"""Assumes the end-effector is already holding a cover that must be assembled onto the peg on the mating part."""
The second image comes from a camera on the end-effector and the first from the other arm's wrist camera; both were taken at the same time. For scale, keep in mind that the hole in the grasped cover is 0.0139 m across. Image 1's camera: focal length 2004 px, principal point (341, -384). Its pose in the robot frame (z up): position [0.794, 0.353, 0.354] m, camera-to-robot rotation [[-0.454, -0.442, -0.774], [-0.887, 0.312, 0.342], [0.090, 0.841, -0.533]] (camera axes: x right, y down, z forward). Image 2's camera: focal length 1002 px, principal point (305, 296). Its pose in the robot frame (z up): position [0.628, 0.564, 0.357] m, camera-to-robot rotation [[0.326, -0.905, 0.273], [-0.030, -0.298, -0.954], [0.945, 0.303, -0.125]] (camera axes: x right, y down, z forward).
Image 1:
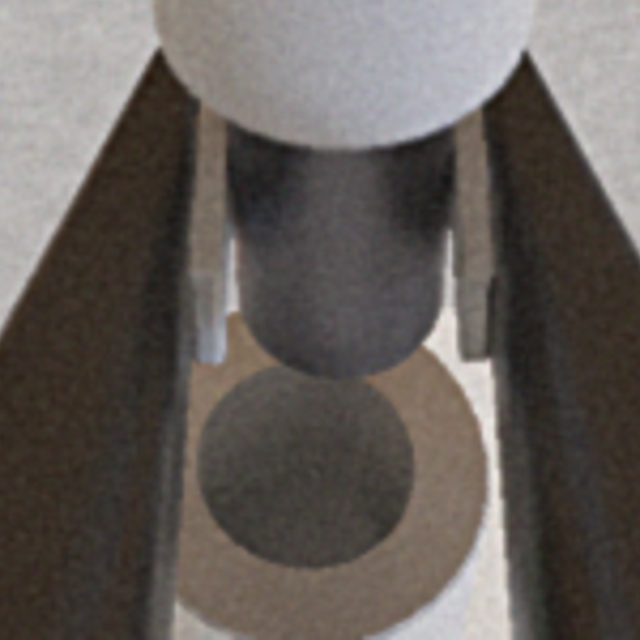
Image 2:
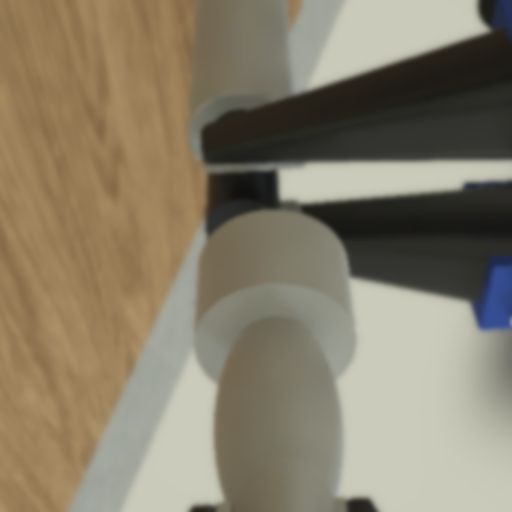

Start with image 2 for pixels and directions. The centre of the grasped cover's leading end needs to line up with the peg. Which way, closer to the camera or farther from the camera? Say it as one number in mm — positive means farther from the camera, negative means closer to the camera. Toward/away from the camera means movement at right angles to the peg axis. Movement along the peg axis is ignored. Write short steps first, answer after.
Image 2: leading end at (272, 269), peg at (243, 229)
Image 1: leading end at (306, 461), peg at (340, 284)
Let g be the gap along the axis, d the offset away from image 2's camera, and s the offset to the right in image 2
s ≈ 4.6 mm
In image 2 it looks 6.3 mm out along the axis: 0.66 g + 0.75 d - 0.02 s = 6.3
In image 1 it looks -2.1 mm across the axis (right is positive): 1.0 d - 0.02 s = -2.1
Solving: g = 12.0 mm, d = -2.0 mm
So: 2.0

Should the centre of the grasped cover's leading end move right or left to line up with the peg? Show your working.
Leading end at (272, 269), peg at (243, 229)
Gap along the axis ≈ 12.0 mm
Pushed straight on, it lands at (270, 219)
Its miss has a component of 27.7 px right
Scale that way ≈ 5.98 px/mm
Offset = 27.7 / 5.98 = 4.6 mm
So: left

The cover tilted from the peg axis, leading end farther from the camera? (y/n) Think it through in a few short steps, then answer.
If it were straight, the cover would be seen about 44° from end-on
It's seen about 40° from end-on
Its tail end leans 44 - 40 = 4° closer to the camera, so its leading end points farther from the camera
So: yes

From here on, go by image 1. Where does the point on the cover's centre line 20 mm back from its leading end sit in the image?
(288, 616)

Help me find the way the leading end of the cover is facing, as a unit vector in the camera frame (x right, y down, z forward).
[0.07, -0.79, -0.61]

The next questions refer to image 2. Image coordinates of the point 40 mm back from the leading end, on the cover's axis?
(280, 468)

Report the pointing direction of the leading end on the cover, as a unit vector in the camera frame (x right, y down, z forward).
[-0.05, -0.66, 0.75]

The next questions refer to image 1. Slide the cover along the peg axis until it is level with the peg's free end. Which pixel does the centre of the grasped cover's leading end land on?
(304, 351)

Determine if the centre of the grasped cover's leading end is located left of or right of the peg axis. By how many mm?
left, 2.2 mm

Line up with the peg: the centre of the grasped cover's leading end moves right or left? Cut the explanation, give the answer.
right
